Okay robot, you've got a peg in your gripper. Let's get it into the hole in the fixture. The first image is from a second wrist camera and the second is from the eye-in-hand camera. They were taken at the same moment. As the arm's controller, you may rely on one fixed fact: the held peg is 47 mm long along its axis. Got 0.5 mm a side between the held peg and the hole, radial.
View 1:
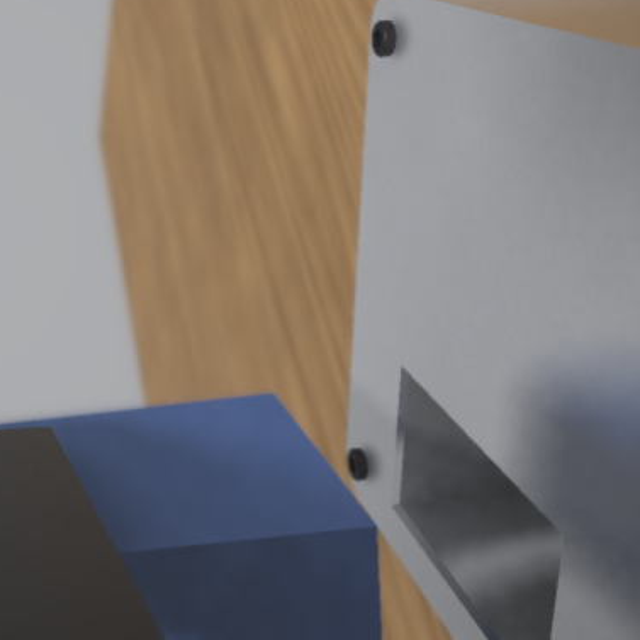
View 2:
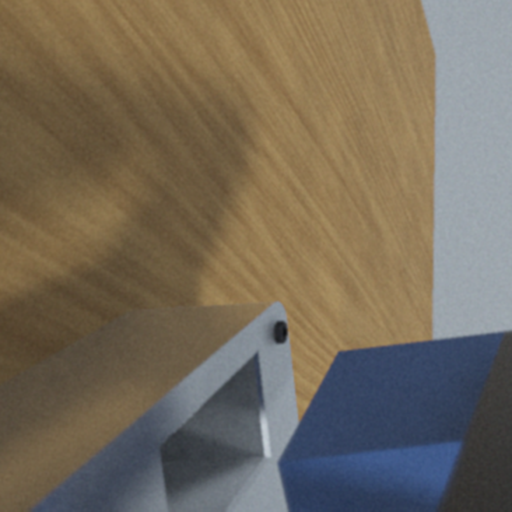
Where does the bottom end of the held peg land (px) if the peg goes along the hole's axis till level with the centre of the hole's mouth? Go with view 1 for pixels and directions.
(463, 515)
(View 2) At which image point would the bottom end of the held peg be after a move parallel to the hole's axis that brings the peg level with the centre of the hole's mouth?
(223, 456)
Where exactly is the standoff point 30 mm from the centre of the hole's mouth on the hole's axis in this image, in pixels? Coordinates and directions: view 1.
(176, 533)
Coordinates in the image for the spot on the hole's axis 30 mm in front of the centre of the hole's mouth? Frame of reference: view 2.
(425, 442)
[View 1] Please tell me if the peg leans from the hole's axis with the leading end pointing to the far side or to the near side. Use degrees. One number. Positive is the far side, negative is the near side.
-2
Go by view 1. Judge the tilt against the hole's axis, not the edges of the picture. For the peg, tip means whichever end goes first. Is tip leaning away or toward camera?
toward
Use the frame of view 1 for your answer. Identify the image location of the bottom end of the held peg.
(322, 522)
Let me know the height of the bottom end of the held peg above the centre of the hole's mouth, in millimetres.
14.7 mm
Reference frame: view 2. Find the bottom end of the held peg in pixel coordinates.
(322, 450)
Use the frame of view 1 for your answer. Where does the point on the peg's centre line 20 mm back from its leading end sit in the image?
(132, 542)
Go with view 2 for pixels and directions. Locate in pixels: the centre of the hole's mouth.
(223, 452)
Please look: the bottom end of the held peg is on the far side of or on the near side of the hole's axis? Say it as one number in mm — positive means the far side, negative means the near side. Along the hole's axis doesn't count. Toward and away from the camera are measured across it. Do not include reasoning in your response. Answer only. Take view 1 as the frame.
-0.4
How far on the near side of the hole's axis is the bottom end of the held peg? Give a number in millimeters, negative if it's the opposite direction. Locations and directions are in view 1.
+0.4
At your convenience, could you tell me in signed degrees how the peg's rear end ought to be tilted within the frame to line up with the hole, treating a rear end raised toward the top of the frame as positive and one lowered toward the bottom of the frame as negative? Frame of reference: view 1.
+3°
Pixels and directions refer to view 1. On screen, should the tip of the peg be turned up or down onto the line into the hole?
down
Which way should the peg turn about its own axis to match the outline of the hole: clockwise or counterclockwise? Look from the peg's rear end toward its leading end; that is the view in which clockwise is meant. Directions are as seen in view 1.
clockwise
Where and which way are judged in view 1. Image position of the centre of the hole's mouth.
(462, 518)
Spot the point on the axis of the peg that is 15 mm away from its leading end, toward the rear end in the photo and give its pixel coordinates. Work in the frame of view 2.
(423, 439)
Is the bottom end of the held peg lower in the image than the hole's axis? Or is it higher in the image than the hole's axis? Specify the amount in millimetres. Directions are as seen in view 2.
lower, 0.5 mm
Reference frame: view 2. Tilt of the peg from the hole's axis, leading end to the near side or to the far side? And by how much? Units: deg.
far side, 1°
